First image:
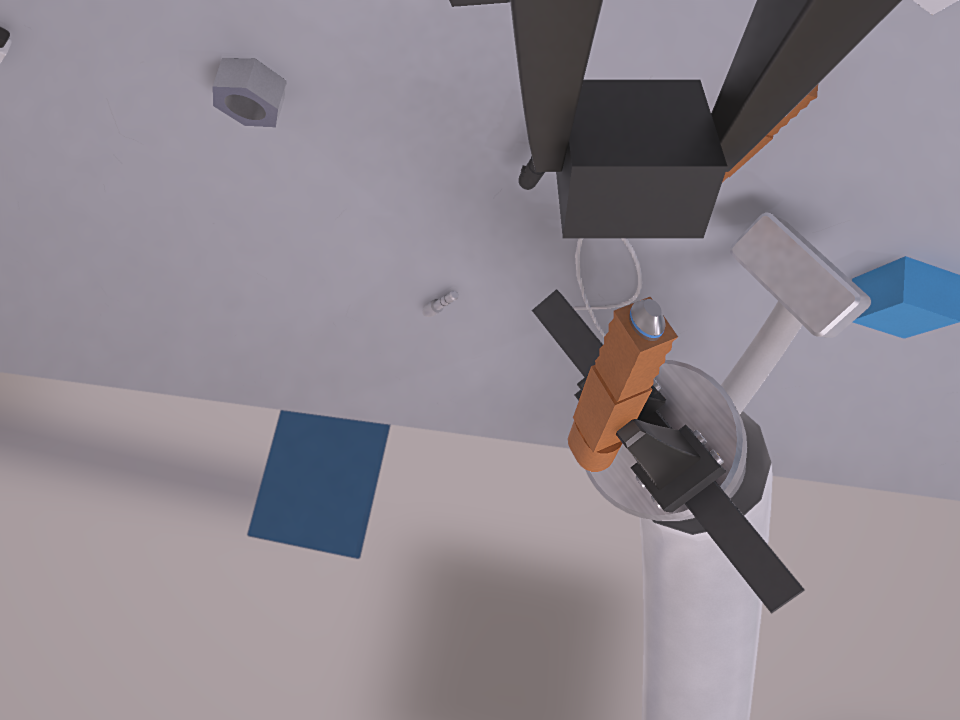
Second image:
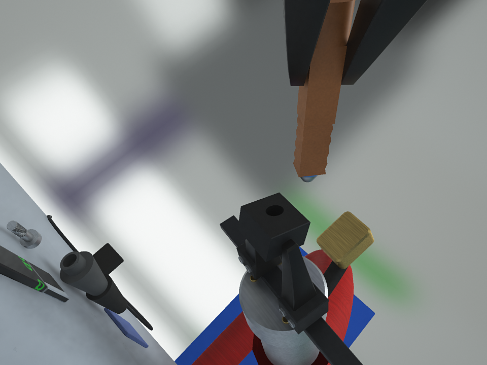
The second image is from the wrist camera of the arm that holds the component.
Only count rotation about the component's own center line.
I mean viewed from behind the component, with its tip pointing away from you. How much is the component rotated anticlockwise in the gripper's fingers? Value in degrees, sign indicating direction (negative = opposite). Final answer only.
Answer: 7
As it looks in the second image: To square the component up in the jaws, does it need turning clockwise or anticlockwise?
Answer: Clockwise
